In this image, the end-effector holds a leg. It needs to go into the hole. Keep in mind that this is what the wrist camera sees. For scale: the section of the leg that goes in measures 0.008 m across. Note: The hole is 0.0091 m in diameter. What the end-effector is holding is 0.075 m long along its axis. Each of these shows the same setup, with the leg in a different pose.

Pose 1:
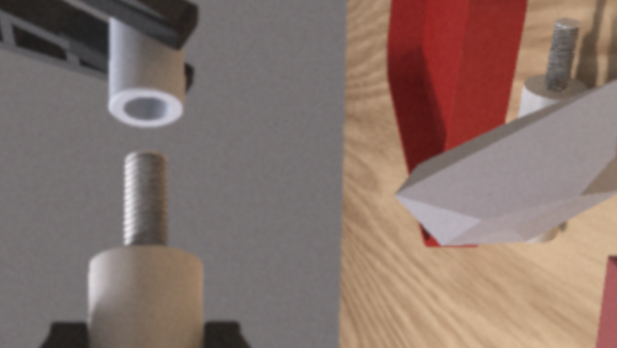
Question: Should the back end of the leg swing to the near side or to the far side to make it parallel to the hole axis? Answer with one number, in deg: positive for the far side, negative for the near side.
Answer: 0.0
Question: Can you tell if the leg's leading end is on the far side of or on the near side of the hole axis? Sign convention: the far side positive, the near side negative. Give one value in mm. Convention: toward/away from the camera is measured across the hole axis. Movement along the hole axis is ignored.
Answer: 0
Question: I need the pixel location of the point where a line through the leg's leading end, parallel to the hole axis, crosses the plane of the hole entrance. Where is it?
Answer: [147, 109]
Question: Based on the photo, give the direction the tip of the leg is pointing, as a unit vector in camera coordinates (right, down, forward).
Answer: [-0.03, -0.92, 0.38]

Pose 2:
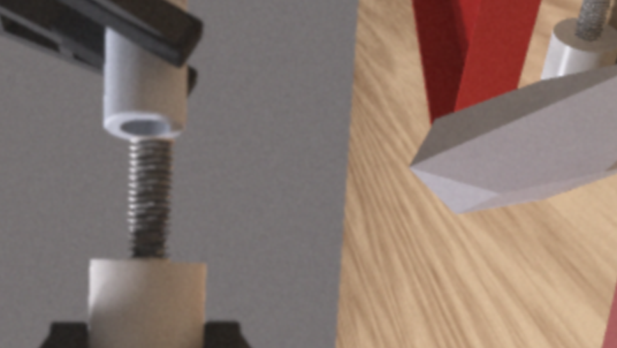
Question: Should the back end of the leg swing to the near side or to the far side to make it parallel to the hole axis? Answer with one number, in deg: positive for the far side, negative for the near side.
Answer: -12.0
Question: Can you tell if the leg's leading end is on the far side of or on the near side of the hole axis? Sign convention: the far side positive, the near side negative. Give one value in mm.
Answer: 0
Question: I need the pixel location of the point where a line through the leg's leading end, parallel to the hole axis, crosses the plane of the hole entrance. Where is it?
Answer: [153, 128]
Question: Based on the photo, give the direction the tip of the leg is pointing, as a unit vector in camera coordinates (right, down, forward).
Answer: [0.03, -1.00, 0.03]

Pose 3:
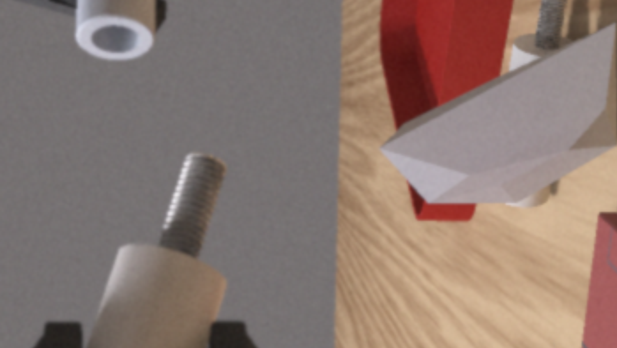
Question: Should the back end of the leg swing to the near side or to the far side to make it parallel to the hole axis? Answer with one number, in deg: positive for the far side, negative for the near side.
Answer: -3.9
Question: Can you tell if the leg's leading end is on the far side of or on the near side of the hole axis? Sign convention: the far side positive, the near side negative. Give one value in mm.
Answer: 9
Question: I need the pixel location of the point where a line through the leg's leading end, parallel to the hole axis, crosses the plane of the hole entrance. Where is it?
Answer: [205, 65]
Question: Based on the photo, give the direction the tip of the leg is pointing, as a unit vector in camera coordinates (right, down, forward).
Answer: [0.27, -0.90, 0.33]
